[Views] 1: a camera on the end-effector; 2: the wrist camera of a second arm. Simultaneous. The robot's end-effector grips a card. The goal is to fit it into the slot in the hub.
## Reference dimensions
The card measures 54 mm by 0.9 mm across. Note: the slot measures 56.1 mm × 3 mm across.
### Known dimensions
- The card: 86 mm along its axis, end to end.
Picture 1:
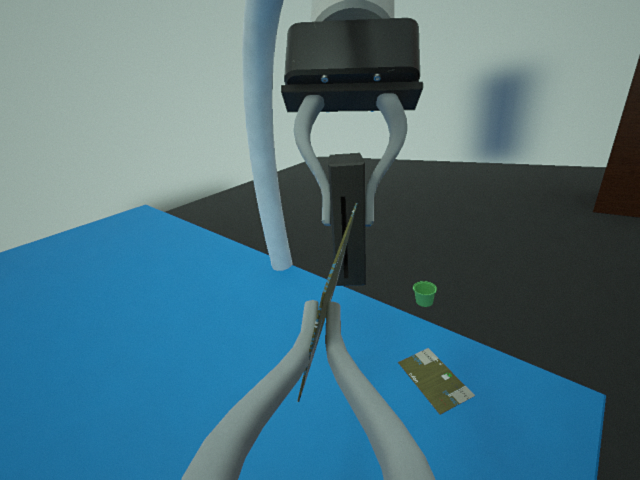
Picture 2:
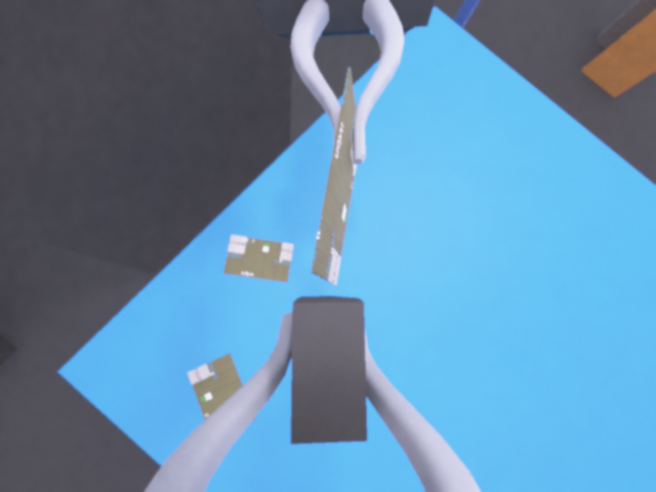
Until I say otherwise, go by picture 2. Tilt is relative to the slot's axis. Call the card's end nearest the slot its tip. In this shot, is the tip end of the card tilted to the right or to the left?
It's tilted to the left.
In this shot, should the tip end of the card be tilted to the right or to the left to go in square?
It should be tilted to the right.
